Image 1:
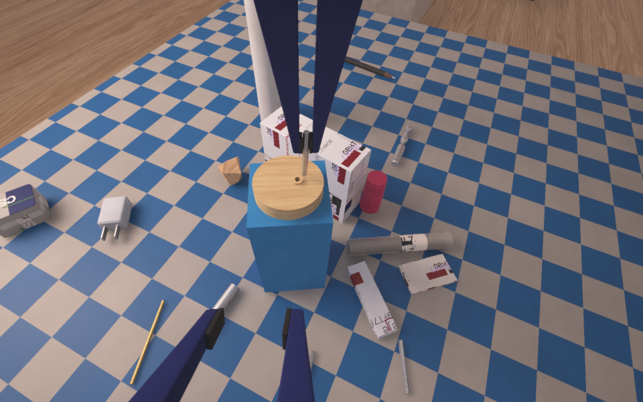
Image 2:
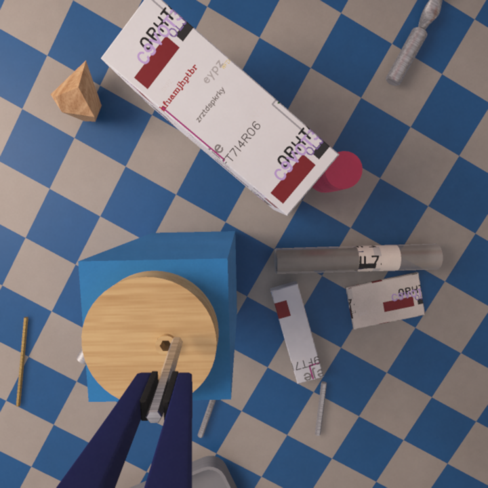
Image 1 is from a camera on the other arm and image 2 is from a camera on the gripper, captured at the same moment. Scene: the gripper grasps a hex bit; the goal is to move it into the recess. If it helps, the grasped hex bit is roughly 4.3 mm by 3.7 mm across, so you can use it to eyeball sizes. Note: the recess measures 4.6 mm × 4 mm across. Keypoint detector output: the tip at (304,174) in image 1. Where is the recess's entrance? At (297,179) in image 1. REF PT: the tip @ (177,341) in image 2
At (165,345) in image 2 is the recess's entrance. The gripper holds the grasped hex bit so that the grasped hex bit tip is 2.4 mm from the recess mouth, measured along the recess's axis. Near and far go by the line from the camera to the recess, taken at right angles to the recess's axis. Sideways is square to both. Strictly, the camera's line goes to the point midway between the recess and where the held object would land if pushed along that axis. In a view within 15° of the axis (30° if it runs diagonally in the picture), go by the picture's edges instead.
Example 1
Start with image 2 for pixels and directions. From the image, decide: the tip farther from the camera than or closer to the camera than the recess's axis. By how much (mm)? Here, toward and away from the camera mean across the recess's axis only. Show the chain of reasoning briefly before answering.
Image 2: tip at (177,341), recess at (165,345)
Image 1: tip at (304,174), recess at (297,179)
Let g be the gap along the axis, d the offset away from image 2's camera, and s the offset to the right in image 2
s ≈ 3.1 mm
In image 2 it looks -3.2 mm out along the axis: 0.42 g + 0.91 d - 0.02 s = -3.2
In image 1 it looks 3.6 mm out along the axis: 0.65 g - 0.68 d - 0.34 s = 3.6
Solving: g = 2.4 mm, d = -4.6 mm
=> Closer, 4.6 mm
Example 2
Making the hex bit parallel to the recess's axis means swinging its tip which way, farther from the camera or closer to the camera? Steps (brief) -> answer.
If it were straight, the hex bit would be seen about 24° from end-on
It's seen about 28° from end-on
Its rear end leans 28 - 24 = 4° farther from the camera, so its tip points closer to the camera
=> Farther
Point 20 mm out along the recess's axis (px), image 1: (297,159)
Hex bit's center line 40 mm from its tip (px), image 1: (306,134)
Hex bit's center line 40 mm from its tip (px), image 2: (155,411)
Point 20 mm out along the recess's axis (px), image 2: (152,370)
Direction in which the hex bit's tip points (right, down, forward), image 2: [-0.03, -0.21, 0.98]
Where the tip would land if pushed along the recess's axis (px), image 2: (178,339)
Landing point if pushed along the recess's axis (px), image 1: (304,176)
